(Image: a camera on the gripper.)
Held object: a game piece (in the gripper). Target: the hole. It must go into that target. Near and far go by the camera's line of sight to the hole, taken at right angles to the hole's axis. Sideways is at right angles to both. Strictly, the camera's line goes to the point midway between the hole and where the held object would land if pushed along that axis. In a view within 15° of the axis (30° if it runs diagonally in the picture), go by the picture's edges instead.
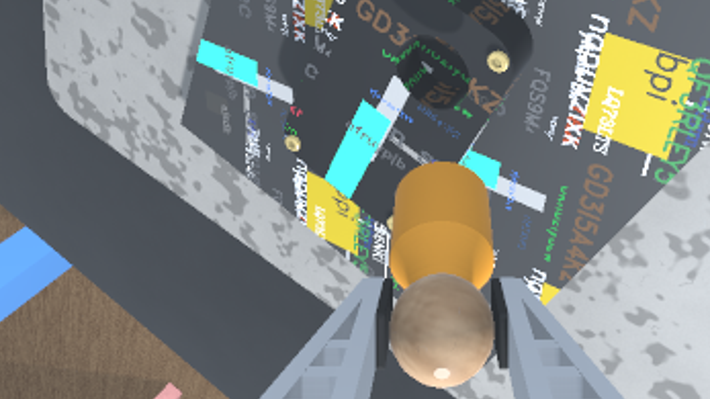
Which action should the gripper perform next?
Tilt the game piece's back end 21° to the left and 19° further from the camera, pivoting on its leading end. Move the game piece 22.2 mm to the left. Then push it straight in.
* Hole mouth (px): (432, 72)
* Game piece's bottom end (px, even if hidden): (441, 198)
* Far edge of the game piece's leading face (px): (420, 228)
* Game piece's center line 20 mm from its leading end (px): (441, 261)
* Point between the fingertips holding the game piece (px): (441, 301)
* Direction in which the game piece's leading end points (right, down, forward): [0.00, -0.43, 0.90]
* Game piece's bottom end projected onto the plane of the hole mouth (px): (495, 129)
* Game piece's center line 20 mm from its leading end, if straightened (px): (396, 257)
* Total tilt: 28°
